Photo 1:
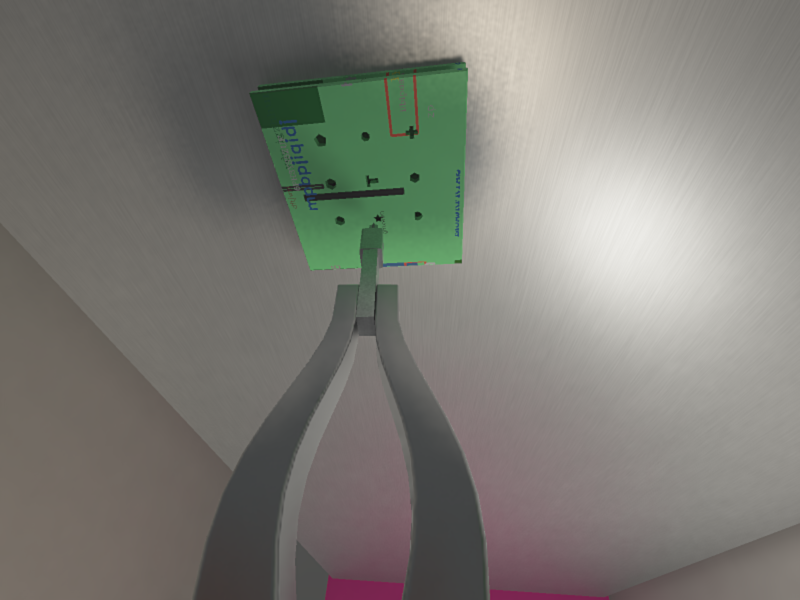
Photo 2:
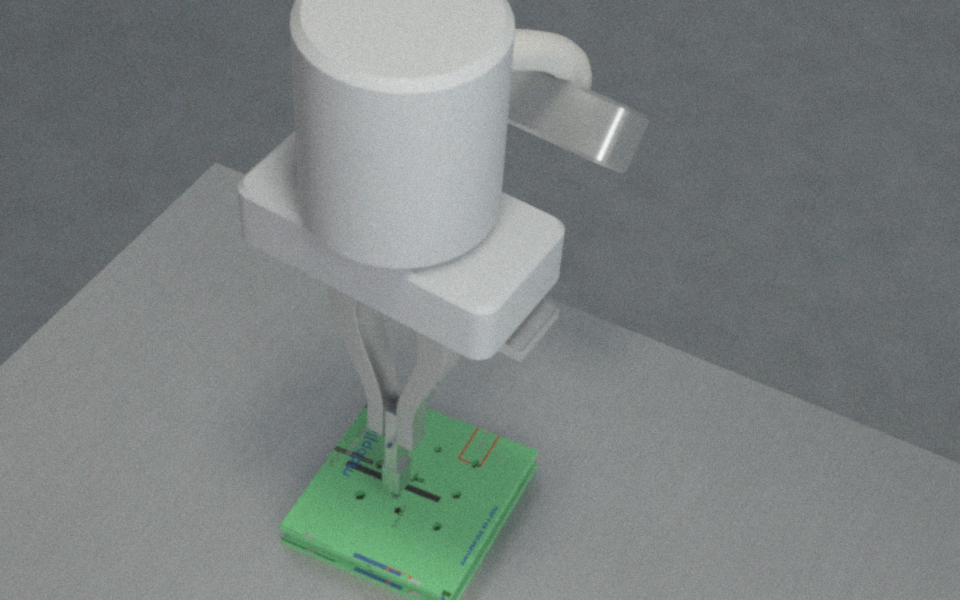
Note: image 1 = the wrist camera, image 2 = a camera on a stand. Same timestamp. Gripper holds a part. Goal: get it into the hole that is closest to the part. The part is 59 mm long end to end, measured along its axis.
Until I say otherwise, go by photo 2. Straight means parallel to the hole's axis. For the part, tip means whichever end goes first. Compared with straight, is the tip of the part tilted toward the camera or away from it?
The tip is tilted 2° away from the camera.

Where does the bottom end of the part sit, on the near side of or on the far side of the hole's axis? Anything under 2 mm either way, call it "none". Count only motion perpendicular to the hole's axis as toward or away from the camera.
none

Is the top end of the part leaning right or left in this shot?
Right.

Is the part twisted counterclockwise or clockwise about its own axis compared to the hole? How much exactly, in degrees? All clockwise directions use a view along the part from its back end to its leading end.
Hard to tell from this view: somewhere between 10 deg clockwise and 19 deg counterclockwise. I'd look again from closer, or from another side.

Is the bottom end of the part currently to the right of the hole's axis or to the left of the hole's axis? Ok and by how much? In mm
Left, 0.2 mm
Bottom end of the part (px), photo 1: x=373, y=226
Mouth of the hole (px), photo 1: x=378, y=218
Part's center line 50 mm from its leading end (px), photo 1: x=367, y=306
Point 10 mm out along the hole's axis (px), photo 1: x=376, y=230
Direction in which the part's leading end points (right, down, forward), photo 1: [0.00, -0.69, 0.72]
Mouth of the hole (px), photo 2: x=397, y=510
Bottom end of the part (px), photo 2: x=396, y=495
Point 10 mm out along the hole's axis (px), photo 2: x=396, y=495
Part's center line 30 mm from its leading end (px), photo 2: x=396, y=451
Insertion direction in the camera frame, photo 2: [0.01, 0.69, 0.72]
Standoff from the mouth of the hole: 8.1 mm
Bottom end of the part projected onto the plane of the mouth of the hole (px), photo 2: x=397, y=507
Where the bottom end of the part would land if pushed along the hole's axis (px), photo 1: x=375, y=216
